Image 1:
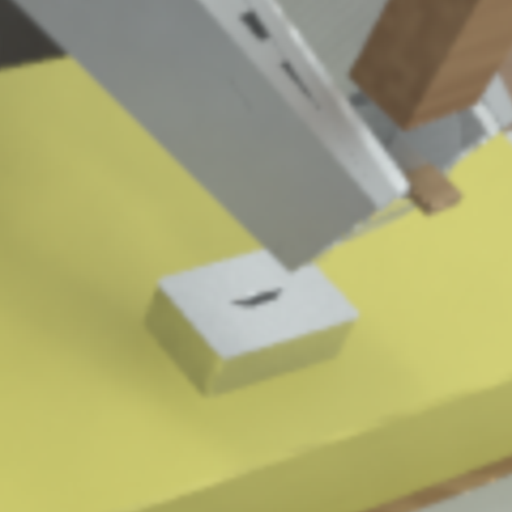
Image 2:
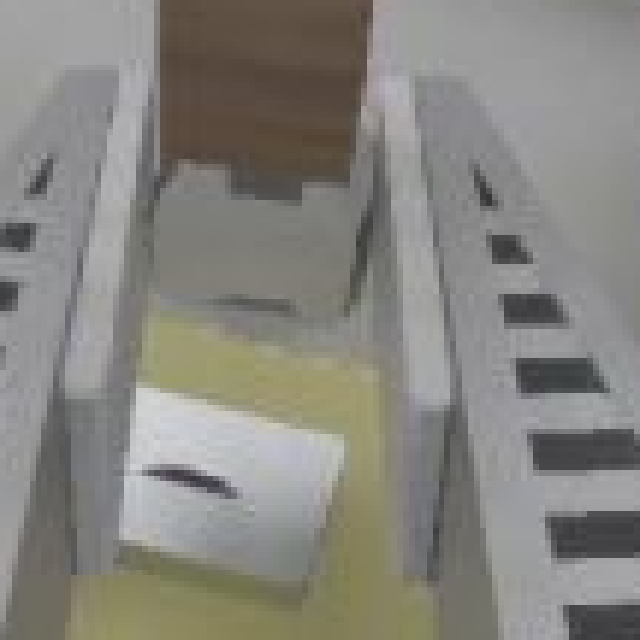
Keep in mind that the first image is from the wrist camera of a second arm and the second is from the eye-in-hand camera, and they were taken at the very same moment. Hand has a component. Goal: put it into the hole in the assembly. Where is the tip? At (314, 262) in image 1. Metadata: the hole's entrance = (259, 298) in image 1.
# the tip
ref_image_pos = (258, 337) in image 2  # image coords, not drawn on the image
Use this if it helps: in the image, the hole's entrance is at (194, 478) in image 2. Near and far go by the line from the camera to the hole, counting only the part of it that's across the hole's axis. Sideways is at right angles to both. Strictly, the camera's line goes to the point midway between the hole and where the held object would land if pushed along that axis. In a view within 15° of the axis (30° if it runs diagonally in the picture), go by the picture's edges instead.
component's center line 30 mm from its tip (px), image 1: (425, 67)
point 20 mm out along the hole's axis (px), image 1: (313, 176)
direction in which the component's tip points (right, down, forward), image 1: [-0.26, 0.64, 0.73]
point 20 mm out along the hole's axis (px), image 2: (188, 372)
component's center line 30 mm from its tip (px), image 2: (267, 89)
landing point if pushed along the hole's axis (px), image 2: (256, 413)
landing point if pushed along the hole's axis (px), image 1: (276, 345)
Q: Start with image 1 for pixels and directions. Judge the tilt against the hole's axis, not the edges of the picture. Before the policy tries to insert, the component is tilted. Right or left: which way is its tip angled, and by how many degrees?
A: Left, 4 degrees
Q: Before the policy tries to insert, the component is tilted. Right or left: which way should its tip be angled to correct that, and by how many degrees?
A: Right, 4 degrees
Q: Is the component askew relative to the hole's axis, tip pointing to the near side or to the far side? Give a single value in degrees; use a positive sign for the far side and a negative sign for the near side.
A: 2
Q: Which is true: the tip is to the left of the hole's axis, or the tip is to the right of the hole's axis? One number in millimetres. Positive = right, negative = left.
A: 4
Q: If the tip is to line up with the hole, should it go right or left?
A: left
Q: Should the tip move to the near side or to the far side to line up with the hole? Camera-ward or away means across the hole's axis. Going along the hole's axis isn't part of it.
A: far side
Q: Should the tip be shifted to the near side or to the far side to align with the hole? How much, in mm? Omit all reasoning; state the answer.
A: far side, 7 mm
